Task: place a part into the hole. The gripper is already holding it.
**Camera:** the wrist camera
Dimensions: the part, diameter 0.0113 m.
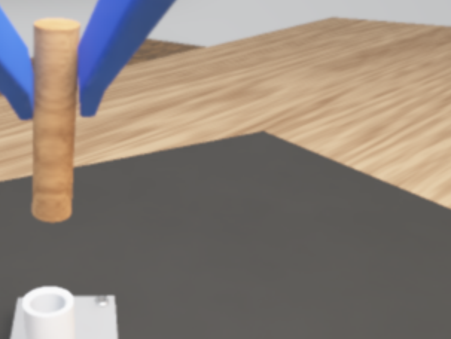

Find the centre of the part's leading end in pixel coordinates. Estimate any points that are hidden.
[51, 211]

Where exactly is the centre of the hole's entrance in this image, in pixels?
[47, 301]

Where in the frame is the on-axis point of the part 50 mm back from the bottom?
[56, 38]

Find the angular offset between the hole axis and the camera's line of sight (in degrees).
56°

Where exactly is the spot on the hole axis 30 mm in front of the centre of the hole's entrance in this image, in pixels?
[41, 214]

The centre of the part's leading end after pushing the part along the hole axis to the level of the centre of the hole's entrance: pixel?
[56, 296]

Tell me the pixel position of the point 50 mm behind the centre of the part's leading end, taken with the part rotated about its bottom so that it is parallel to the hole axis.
[40, 34]

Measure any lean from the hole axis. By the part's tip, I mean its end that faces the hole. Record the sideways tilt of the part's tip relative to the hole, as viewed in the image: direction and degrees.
Left, 4°

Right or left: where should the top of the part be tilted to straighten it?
left

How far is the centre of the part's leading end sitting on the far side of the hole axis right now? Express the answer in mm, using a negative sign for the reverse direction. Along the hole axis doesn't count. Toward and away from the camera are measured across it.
2.1

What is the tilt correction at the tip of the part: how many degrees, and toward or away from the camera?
6° toward the camera

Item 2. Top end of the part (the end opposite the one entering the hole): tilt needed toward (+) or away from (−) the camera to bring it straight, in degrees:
-6°
